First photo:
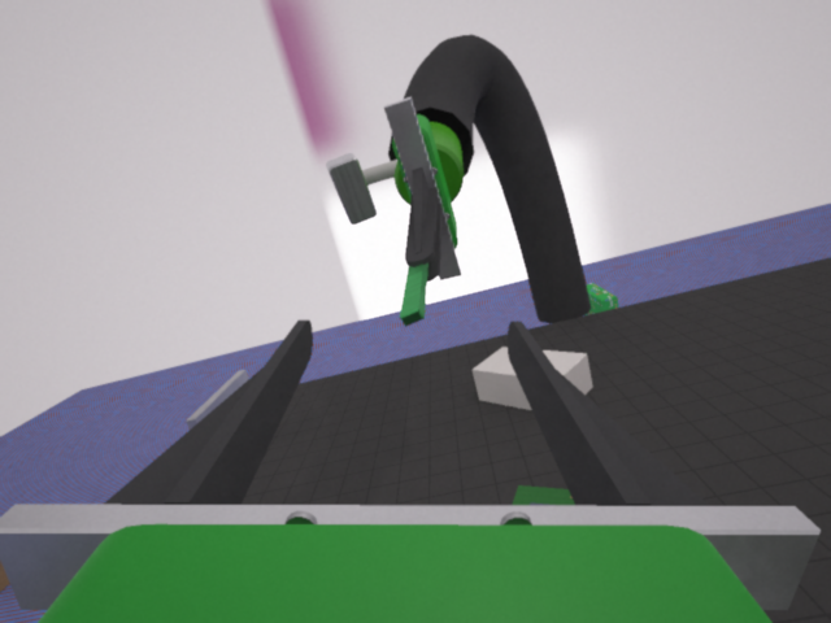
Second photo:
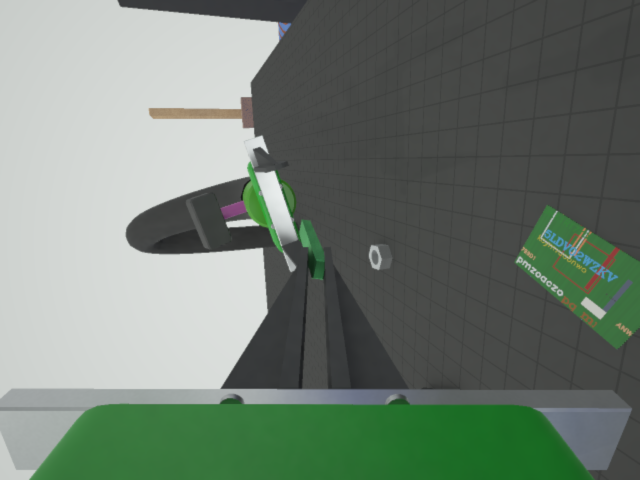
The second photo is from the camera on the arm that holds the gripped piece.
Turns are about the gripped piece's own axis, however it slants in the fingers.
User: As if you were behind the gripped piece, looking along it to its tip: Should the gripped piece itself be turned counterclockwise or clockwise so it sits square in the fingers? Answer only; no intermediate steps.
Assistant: Counterclockwise
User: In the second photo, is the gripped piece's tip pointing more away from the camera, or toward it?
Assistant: Away
